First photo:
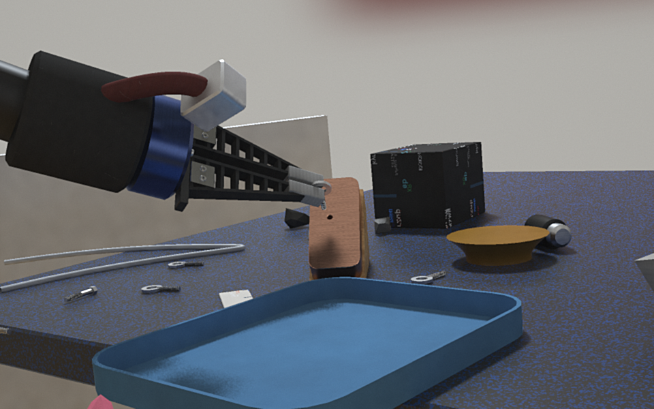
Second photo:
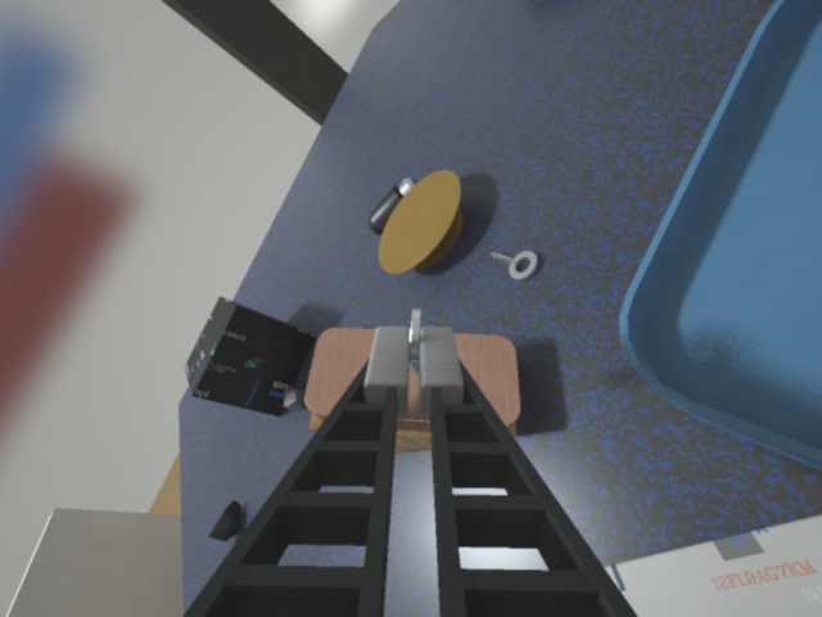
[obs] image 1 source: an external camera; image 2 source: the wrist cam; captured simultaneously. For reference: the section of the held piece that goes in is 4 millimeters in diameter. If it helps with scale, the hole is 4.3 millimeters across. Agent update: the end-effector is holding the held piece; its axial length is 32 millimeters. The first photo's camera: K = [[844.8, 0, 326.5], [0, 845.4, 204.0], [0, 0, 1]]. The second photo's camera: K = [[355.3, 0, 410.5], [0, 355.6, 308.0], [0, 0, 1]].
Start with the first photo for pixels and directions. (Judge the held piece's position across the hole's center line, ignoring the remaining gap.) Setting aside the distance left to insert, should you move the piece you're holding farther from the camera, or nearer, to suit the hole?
Farther
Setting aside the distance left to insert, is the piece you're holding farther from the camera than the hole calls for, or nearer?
Nearer
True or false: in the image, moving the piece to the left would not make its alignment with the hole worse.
False
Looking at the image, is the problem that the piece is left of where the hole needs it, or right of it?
It's left of it.
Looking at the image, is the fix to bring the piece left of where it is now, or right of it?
The fix is to bring it right.
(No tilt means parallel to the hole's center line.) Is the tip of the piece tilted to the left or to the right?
The tip is tilted to the left.
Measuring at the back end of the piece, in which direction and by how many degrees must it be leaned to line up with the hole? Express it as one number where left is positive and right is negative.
+2°
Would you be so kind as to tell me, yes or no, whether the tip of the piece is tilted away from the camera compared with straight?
Yes
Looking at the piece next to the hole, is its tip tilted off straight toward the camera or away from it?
Its tip is tilted off away from the camera.
